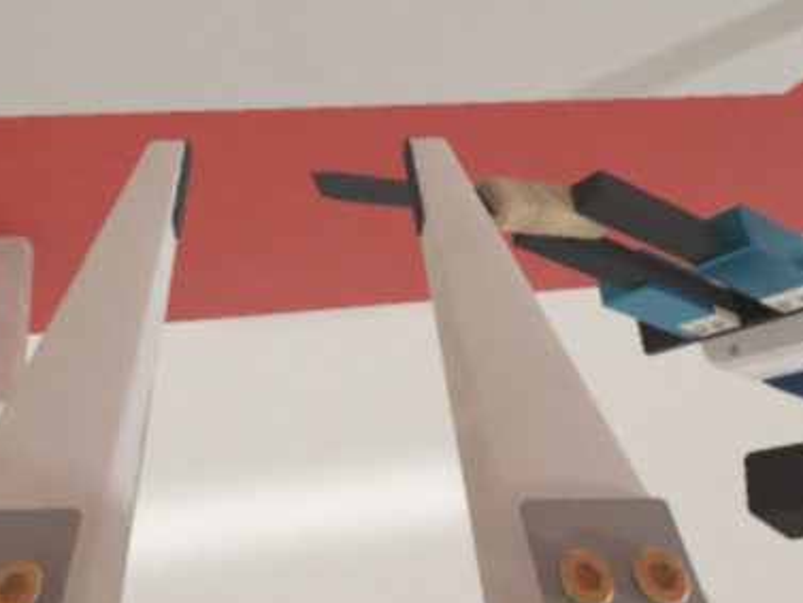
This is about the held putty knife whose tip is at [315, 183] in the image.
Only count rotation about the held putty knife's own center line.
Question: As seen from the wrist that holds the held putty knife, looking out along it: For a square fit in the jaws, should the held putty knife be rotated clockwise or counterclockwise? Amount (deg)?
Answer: Counterclockwise, 19 degrees
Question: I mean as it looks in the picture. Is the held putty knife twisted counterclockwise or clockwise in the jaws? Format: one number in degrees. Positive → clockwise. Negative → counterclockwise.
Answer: -19
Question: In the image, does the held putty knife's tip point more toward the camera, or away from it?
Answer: Toward
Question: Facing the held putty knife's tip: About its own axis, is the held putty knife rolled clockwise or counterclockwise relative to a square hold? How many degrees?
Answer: Counterclockwise, 19 degrees
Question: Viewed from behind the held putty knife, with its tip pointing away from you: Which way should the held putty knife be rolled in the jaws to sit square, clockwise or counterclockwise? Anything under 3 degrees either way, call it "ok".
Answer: Counterclockwise
